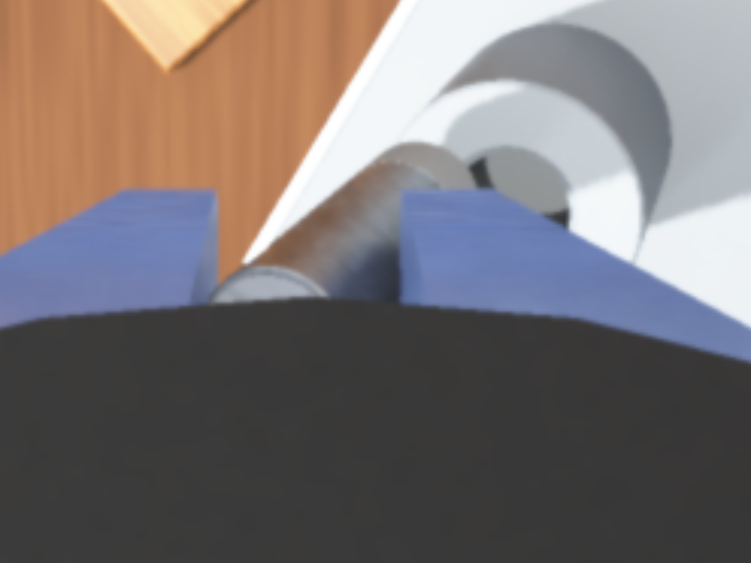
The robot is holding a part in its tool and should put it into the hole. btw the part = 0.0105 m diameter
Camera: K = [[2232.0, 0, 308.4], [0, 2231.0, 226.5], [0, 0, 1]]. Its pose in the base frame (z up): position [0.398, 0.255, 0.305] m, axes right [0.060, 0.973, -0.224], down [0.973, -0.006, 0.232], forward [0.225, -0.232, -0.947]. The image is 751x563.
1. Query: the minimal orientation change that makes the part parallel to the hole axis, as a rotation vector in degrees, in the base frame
[-3, 0, 0]
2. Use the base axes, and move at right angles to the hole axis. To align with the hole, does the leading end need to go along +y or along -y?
+y
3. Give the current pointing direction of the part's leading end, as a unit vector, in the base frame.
[0.00, 0.05, -1.00]
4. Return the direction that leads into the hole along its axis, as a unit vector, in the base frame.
[0.00, 0.00, -1.00]
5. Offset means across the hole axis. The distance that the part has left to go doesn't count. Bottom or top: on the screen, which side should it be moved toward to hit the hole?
bottom
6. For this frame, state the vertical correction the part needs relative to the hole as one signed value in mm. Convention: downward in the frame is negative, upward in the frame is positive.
-2.8 mm
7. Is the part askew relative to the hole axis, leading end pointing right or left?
Right
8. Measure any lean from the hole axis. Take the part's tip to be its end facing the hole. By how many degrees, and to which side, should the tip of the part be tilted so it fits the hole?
3° to the left
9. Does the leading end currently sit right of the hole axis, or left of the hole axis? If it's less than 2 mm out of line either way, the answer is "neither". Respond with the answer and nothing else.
Left
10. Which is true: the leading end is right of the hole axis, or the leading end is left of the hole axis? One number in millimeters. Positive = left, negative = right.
6.5
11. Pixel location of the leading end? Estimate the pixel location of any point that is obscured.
x=419, y=199
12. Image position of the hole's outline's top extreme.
x=508, y=154
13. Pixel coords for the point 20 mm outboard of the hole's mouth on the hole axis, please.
x=472, y=271
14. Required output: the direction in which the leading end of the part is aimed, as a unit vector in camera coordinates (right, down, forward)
[0.28, -0.23, 0.93]
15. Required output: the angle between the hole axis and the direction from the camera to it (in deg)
15°
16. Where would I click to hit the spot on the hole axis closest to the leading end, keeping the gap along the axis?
x=494, y=235
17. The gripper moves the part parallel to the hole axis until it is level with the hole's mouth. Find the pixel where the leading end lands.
x=435, y=180
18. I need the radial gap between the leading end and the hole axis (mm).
7.1 mm
